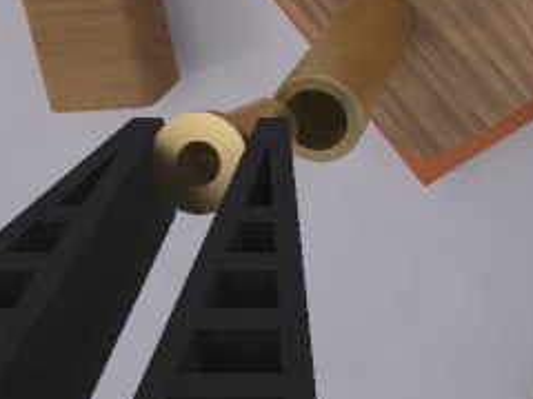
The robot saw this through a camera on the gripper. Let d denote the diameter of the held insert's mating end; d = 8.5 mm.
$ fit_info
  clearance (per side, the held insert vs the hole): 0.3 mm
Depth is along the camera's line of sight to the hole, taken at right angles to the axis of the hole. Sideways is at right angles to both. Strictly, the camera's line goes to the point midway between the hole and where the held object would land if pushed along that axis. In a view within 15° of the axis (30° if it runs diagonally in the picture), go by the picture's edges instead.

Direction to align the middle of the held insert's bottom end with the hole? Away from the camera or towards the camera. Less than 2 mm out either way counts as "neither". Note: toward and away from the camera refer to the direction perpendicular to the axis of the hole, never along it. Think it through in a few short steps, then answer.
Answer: Tip at [266, 129], hole at [315, 120]
Gap along the axis ≈ 2.5 mm
Pushed straight in, it lands at [272, 121]
Its miss has a component of 24.7 px away from the camera
Scale that way ≈ 6.47 px/mm
Offset = 24.7 / 6.47 = 3.8 mm
Final answer: towards
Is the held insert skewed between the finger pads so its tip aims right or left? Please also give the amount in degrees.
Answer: right, 7°
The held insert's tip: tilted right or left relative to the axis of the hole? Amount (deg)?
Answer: right, 10°
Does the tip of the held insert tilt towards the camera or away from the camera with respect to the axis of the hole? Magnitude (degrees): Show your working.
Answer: Tip at [266, 129]
20 mm back along its center line: [207, 159]
If it were straight, that would be at [209, 207]
The difference has a component of 34.4 px towards the camera
At about 7.43 px/mm, that's 34.4 / 7.43 = 4.6 mm
Its rear end leans asin(4.6 / 20) = 13° that way, so its tip points away from the camera
Final answer: away, 13°
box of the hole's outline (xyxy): [282, 89, 347, 150]
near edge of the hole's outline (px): [332, 95]
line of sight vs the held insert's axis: 21°
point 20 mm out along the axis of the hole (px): [266, 195]
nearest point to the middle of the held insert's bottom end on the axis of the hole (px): [309, 128]
